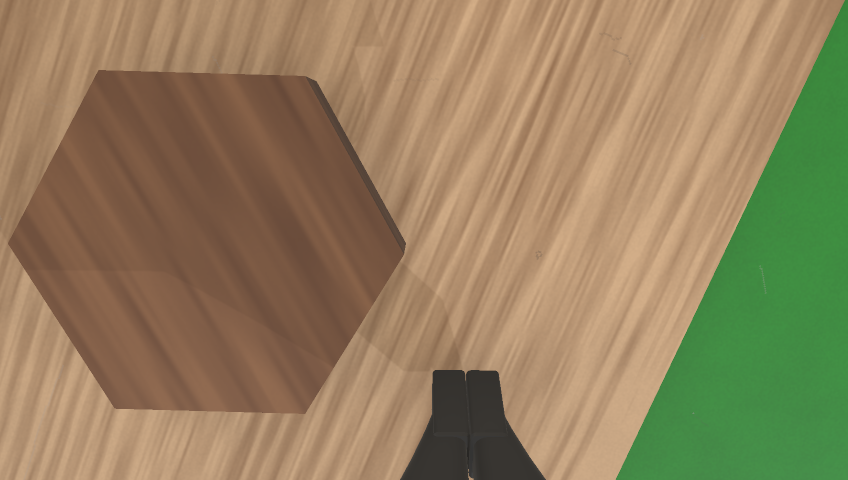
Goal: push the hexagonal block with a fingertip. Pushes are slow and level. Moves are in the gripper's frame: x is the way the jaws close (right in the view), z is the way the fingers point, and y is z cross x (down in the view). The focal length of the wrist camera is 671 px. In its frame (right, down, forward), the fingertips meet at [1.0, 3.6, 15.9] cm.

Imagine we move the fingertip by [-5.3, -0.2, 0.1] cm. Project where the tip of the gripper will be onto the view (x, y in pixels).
[241, 378]

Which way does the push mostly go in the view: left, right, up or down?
left

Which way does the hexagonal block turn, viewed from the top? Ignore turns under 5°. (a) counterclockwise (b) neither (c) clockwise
c
